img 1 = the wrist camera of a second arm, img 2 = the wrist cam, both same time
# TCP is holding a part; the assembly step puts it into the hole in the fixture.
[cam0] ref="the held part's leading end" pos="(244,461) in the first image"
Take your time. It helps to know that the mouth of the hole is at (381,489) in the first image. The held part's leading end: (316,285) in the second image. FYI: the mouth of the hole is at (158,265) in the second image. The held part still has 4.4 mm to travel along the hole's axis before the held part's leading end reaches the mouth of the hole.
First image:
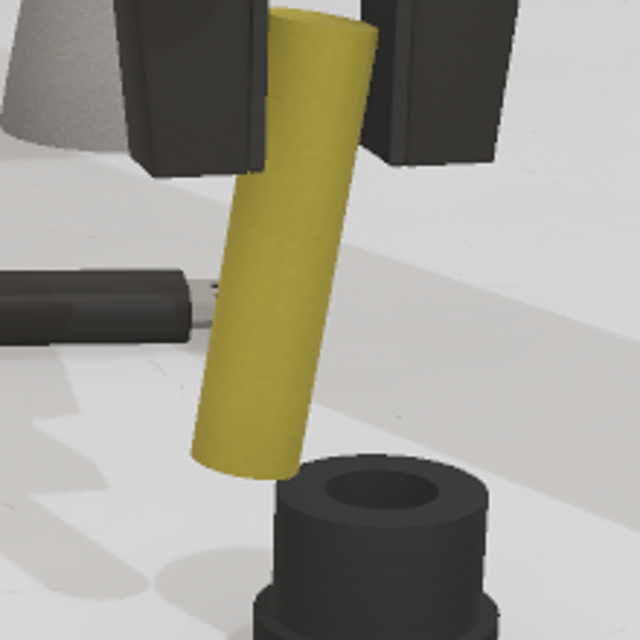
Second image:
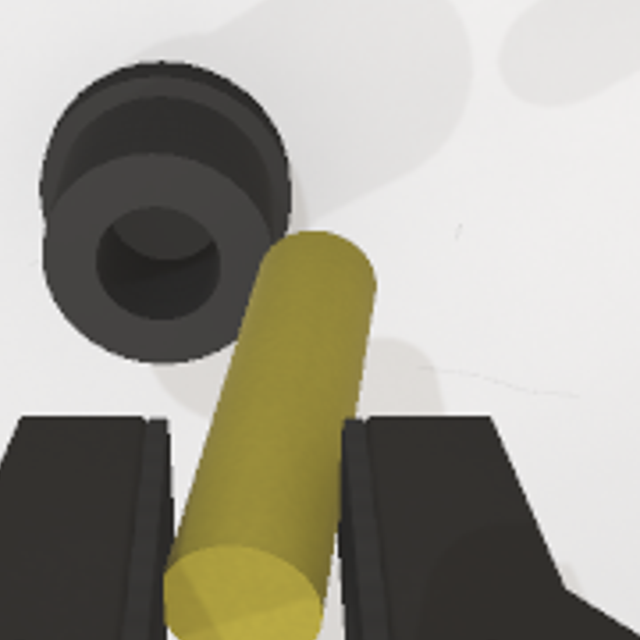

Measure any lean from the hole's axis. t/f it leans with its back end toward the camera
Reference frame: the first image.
false
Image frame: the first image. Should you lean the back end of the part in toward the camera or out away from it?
toward
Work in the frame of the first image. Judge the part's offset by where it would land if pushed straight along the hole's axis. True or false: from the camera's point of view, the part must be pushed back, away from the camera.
True
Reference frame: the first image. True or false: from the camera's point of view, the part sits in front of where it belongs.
True
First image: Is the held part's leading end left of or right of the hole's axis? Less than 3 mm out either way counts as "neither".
Left
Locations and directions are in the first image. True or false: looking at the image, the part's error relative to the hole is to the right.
False
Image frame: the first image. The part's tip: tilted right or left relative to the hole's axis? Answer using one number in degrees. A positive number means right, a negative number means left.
-8
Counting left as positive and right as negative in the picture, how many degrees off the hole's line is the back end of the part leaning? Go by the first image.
-8°
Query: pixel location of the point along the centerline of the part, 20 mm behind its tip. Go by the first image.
(277,275)
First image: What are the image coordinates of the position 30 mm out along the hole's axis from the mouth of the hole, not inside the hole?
(394,212)
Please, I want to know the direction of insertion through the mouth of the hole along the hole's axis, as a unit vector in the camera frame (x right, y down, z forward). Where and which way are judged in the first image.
[-0.01, 0.91, 0.42]
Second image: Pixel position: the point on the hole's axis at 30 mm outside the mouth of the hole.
(136,445)
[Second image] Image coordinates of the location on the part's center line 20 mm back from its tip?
(289,401)
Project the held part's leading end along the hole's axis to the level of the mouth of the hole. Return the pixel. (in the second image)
(315,263)
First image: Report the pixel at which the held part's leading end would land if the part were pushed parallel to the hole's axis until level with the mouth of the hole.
(243,501)
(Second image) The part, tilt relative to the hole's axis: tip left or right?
Right
